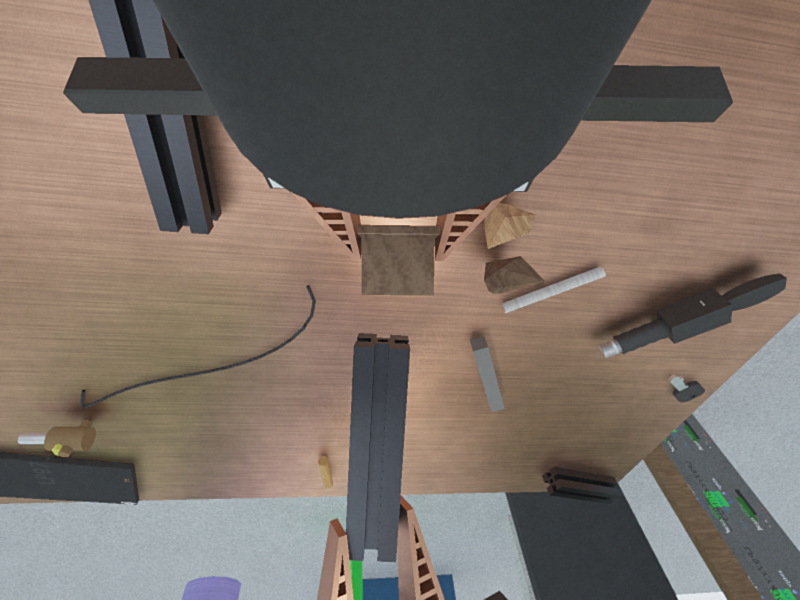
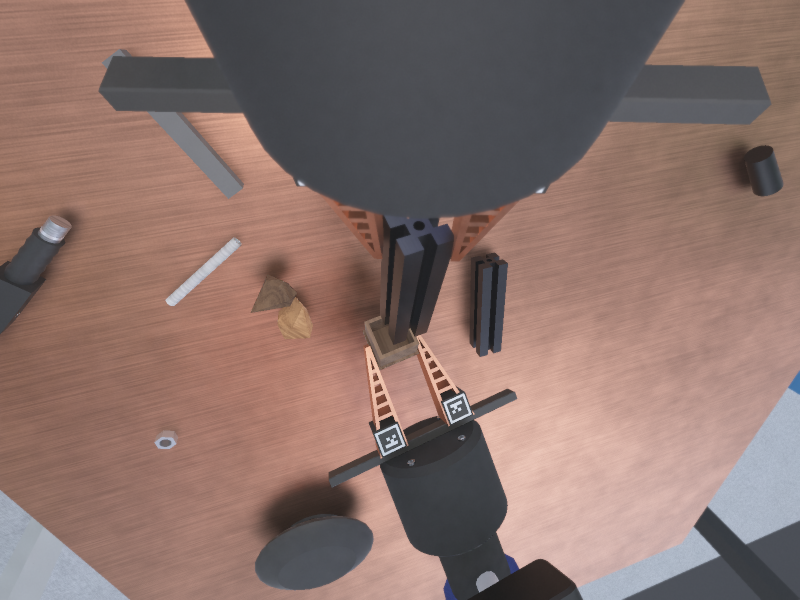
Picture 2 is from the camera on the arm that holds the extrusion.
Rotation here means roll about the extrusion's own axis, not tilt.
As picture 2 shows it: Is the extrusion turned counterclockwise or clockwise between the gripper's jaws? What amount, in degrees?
26° counterclockwise
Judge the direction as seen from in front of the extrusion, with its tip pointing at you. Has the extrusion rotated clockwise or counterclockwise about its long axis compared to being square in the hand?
clockwise
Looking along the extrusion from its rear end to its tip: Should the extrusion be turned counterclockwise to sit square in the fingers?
no
